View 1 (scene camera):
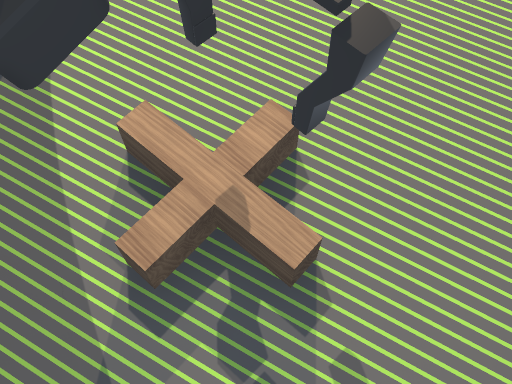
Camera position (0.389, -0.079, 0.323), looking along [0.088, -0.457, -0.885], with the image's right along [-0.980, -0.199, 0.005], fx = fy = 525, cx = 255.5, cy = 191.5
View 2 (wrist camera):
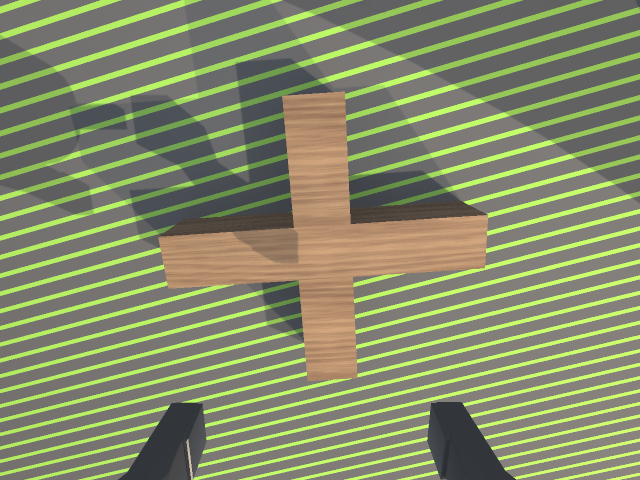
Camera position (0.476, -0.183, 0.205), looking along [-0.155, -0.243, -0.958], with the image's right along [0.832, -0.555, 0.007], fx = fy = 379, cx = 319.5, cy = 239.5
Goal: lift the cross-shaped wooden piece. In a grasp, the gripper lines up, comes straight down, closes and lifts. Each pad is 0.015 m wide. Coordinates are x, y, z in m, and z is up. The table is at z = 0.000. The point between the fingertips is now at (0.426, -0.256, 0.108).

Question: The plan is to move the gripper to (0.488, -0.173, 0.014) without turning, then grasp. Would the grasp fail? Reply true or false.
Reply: false

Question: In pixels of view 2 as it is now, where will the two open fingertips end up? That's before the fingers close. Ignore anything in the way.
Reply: (254, 92) and (403, 93)

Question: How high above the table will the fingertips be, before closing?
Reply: 0.014 m
